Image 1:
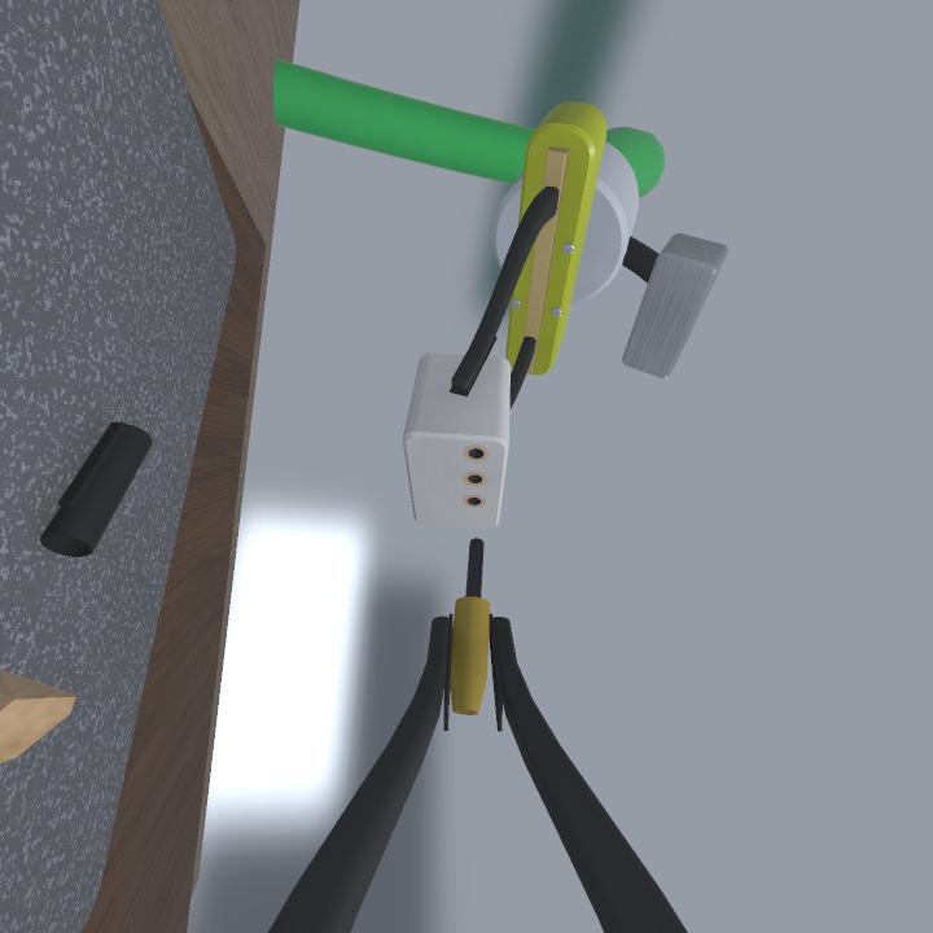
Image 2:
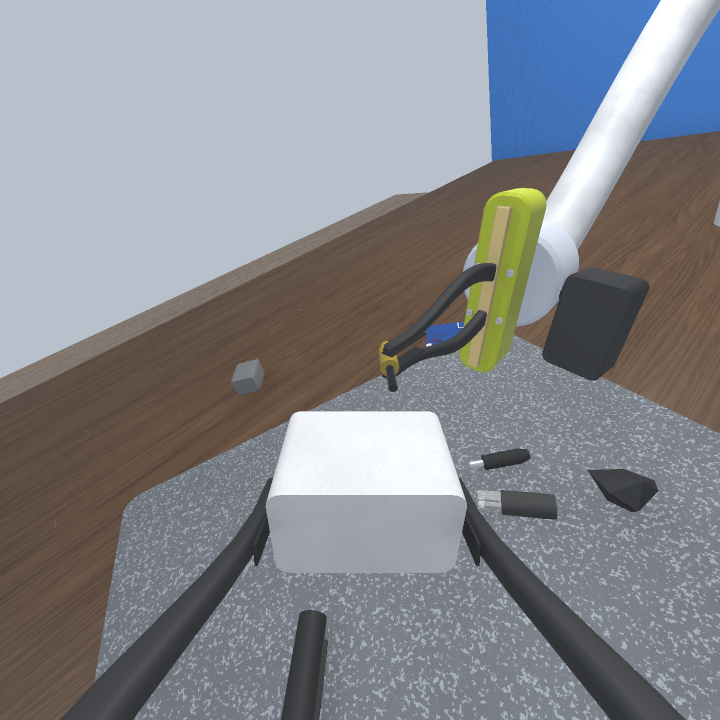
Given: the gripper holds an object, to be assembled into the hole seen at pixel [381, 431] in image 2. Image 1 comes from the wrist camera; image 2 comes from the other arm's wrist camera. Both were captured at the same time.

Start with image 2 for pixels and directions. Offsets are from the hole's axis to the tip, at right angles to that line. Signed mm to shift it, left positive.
6.4 mm
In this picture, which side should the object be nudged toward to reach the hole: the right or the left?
It should be nudged toward the left.
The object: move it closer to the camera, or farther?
Farther
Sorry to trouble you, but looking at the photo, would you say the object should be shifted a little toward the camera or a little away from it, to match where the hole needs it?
away
